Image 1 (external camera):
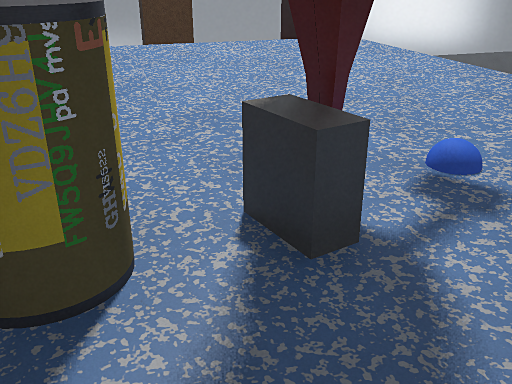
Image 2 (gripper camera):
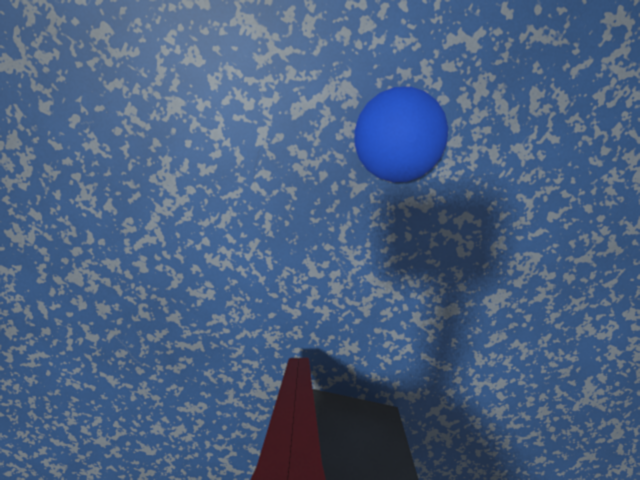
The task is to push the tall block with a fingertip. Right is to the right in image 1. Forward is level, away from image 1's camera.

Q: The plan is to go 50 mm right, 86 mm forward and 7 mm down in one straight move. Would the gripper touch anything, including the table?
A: No.
